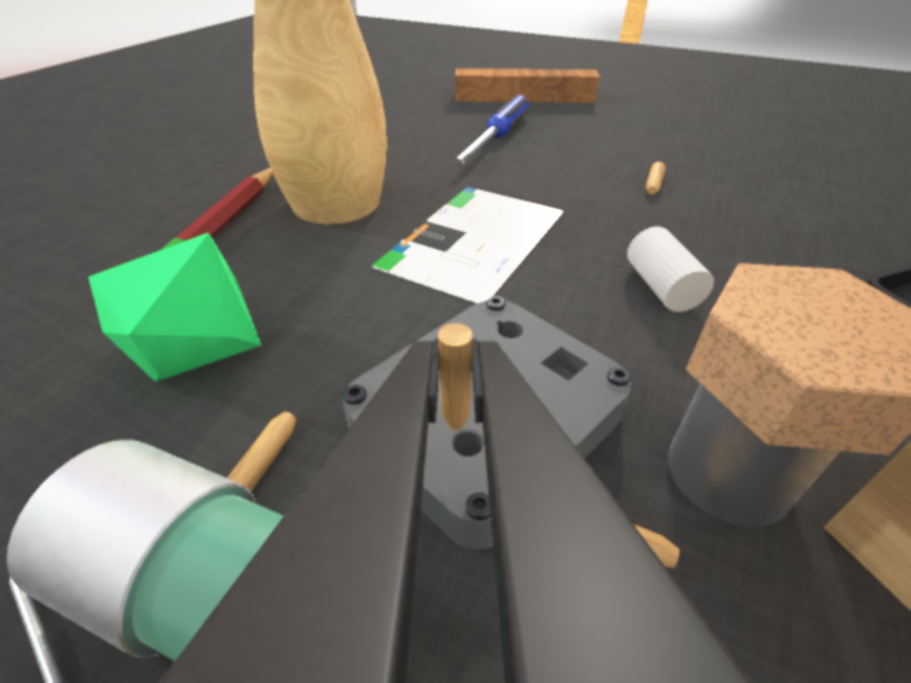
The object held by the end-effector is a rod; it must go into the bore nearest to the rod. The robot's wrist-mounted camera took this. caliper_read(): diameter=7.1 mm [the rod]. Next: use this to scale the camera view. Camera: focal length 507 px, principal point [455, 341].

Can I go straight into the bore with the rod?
Not yet. Move the rod 3.1 mm to the right and 0.9 mm away from the viewer. Then guide it straight in.
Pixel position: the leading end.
[456, 423]
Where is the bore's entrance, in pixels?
[467, 442]
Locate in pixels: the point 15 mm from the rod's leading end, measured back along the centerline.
[455, 381]
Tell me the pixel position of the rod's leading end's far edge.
[456, 416]
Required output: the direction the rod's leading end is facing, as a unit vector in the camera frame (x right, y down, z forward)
[0.01, 0.74, 0.67]
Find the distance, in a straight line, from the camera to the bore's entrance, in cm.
13.6 cm
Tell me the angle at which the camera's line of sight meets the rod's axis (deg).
38°
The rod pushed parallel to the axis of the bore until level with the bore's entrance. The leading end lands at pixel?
[455, 445]
